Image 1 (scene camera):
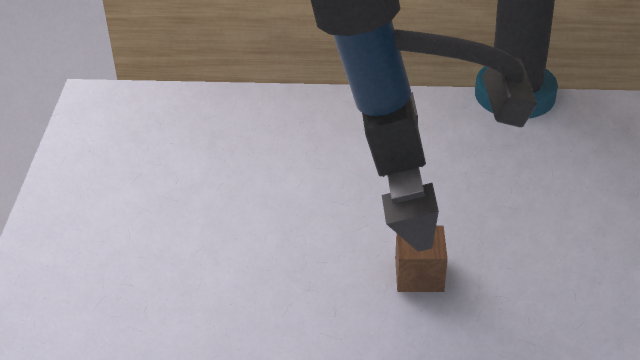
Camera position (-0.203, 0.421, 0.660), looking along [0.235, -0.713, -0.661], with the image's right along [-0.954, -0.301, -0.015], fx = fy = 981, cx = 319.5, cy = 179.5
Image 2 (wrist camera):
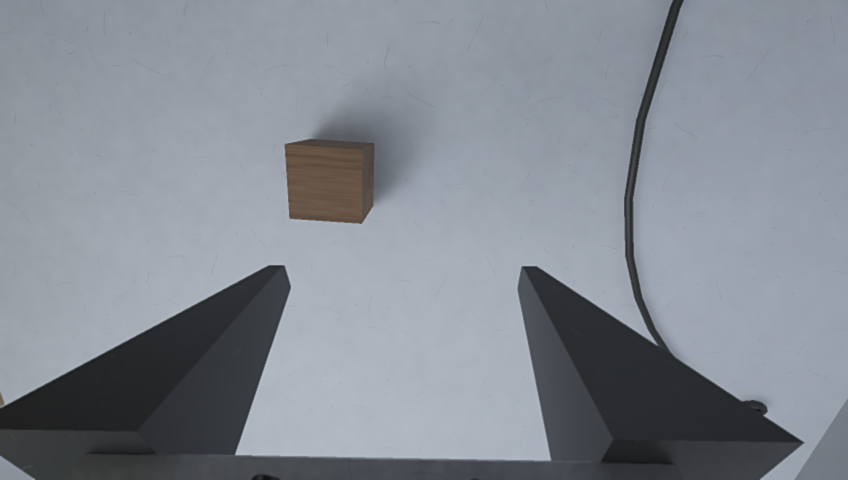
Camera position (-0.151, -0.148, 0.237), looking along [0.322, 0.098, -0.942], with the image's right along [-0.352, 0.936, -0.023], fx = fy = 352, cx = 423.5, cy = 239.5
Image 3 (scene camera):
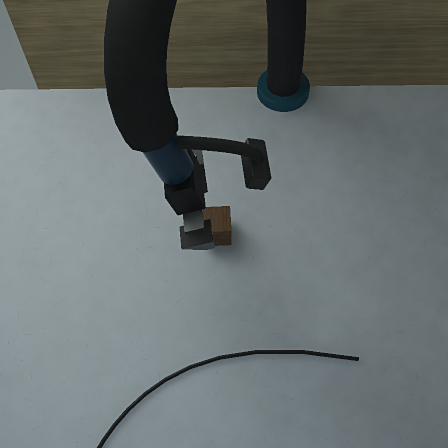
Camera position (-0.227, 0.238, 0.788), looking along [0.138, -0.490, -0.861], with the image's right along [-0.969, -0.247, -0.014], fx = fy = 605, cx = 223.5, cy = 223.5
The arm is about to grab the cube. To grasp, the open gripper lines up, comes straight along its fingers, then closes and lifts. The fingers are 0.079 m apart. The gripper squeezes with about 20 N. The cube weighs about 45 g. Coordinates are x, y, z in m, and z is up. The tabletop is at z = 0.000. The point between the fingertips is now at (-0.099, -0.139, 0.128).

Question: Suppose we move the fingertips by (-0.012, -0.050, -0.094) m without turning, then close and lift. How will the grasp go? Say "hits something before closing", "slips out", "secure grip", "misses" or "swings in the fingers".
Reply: secure grip

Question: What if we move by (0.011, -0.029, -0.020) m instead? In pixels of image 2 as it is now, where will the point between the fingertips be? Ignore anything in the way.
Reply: (328, 253)

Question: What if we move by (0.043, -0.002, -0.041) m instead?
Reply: (377, 312)
